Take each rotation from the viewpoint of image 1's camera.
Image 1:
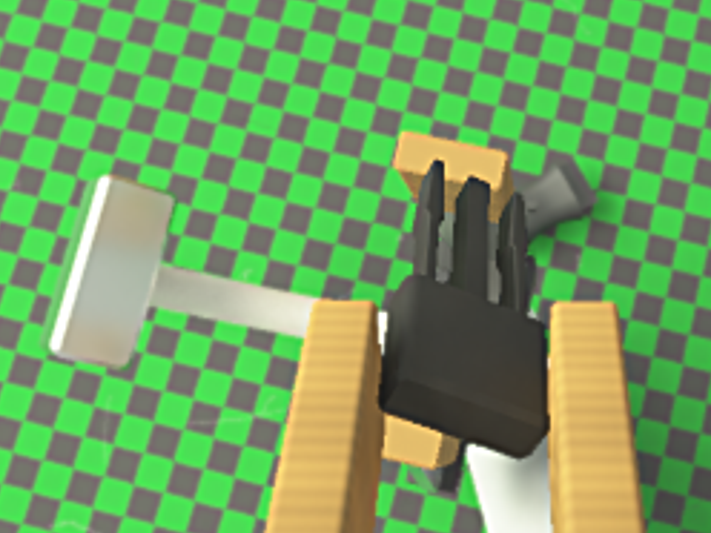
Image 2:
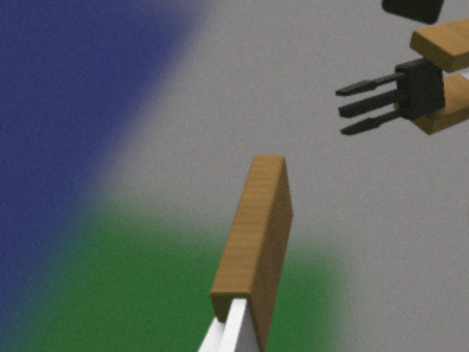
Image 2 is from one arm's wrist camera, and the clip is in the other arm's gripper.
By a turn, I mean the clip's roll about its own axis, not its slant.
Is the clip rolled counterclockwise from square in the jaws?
No
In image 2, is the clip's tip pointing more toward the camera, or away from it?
Toward
